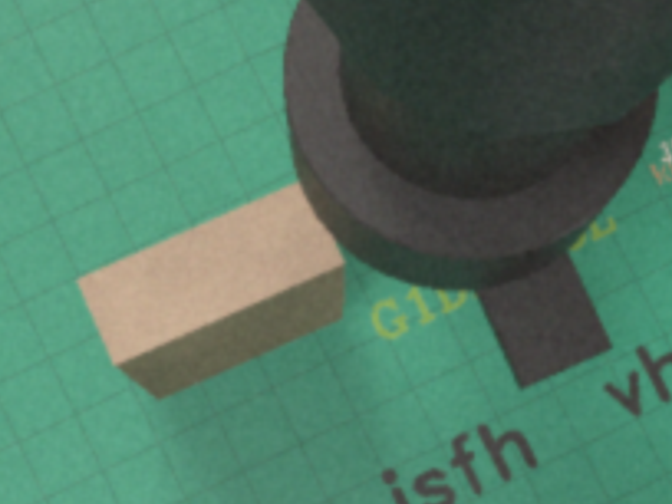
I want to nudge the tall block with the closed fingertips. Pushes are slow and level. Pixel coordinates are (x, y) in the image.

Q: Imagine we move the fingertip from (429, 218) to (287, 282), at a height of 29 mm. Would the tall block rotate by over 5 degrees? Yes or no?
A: No

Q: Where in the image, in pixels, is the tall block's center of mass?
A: (224, 301)

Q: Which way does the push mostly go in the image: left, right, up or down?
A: left
